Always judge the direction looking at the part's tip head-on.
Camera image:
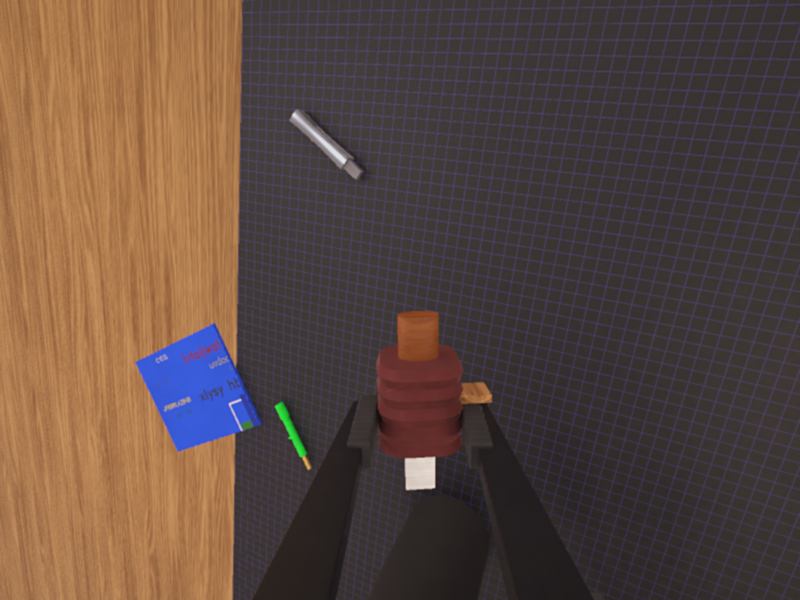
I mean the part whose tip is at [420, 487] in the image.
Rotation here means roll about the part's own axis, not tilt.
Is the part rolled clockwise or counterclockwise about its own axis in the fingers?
Clockwise
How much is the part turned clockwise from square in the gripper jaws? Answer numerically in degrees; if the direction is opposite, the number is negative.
6
